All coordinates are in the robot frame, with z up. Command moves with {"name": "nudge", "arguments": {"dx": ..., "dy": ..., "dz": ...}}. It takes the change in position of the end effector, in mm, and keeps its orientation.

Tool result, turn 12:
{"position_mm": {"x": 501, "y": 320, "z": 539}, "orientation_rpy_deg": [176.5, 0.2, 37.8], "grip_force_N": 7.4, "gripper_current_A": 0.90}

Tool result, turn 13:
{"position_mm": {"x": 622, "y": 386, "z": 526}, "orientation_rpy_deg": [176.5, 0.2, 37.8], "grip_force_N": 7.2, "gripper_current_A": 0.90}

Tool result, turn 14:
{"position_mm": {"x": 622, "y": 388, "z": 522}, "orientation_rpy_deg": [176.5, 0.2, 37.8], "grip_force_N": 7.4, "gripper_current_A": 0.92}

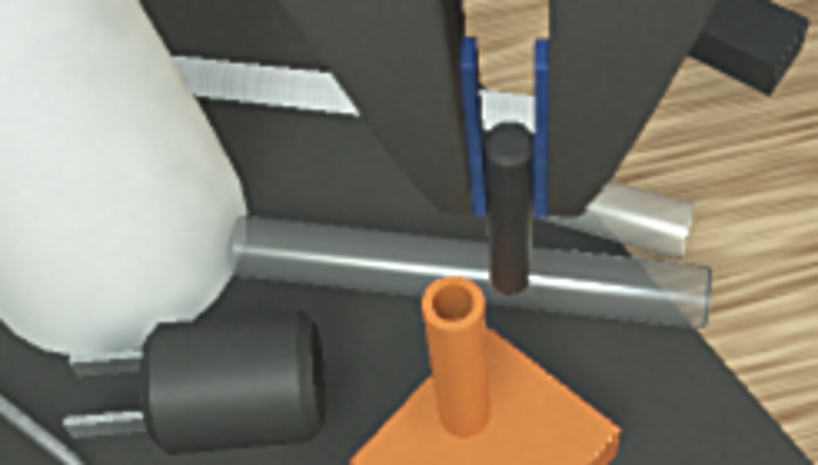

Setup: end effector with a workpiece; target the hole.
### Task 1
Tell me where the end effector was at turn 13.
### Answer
{"x": 622, "y": 386, "z": 526}
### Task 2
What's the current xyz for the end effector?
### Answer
{"x": 622, "y": 388, "z": 522}
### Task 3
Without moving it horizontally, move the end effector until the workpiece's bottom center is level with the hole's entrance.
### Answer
{"name": "nudge", "arguments": {"dx": 0, "dy": 0, "dz": -15}}
